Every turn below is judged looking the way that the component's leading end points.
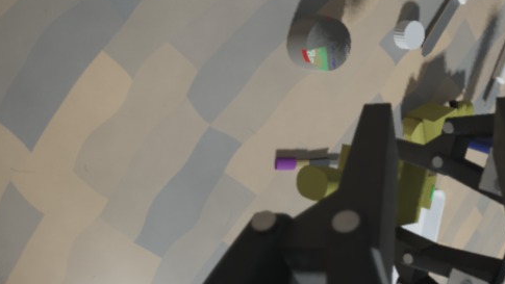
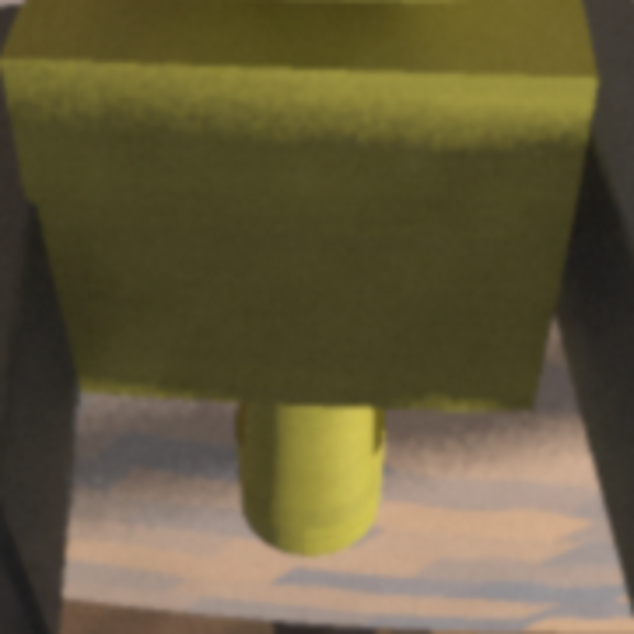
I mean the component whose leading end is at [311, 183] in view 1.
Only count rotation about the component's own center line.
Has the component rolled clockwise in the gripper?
Yes
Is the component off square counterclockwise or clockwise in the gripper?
Clockwise
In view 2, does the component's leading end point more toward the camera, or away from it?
Away
